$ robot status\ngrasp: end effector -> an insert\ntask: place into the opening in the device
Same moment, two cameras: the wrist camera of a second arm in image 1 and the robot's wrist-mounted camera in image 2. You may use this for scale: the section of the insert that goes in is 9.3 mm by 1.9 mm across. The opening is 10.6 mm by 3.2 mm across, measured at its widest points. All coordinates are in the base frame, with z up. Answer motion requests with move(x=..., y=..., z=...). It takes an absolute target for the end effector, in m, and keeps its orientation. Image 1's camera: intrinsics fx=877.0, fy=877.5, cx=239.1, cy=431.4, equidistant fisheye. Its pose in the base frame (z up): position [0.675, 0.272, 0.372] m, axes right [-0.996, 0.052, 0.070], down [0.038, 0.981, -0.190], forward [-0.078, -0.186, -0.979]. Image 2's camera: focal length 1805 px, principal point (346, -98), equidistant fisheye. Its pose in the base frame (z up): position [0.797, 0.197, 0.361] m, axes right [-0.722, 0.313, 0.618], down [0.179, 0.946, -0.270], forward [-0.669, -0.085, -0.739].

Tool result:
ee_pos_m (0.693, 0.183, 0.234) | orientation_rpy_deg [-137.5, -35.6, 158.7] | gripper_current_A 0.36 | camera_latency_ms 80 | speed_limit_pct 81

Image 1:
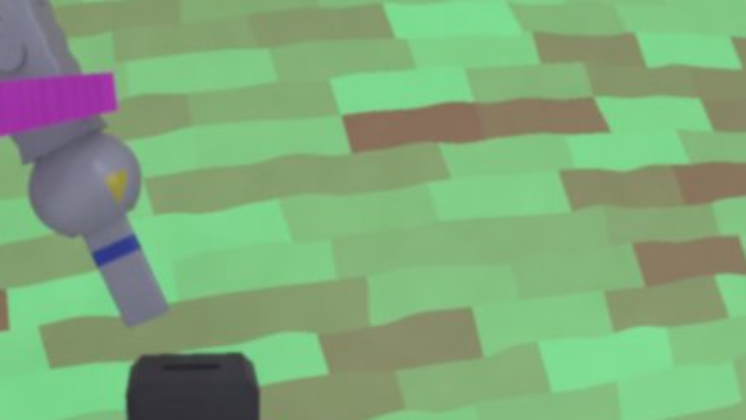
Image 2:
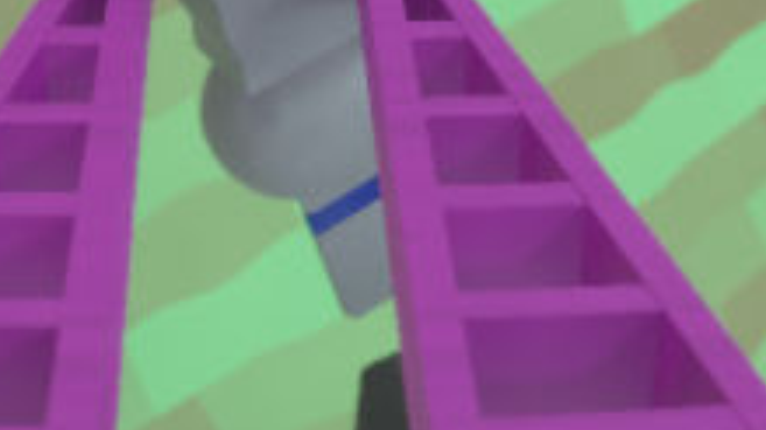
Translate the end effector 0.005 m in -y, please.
move(x=0.693, y=0.178, z=0.234)
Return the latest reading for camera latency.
80 ms
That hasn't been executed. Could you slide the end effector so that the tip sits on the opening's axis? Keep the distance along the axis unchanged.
move(x=0.686, y=0.189, z=0.242)
